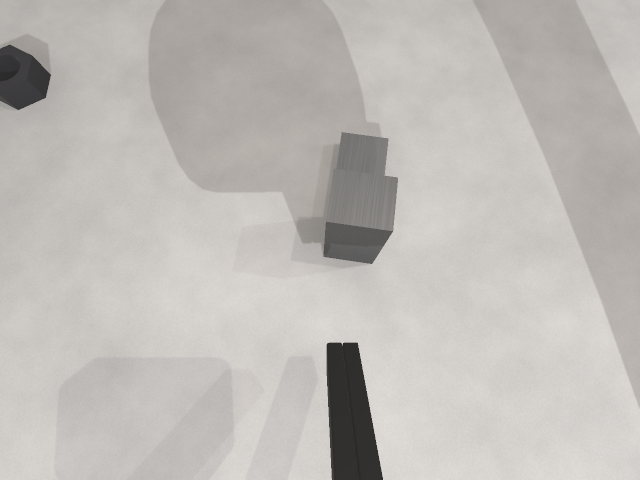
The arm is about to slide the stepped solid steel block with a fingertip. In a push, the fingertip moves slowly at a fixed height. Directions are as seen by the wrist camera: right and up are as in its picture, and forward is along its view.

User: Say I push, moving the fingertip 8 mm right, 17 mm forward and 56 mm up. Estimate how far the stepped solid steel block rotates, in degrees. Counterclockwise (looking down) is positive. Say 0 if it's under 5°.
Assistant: 0

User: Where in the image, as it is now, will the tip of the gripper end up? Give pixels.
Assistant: [358, 219]

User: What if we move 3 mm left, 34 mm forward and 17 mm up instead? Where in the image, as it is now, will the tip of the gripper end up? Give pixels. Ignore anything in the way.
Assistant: [330, 300]

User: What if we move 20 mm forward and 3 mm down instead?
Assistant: [339, 349]
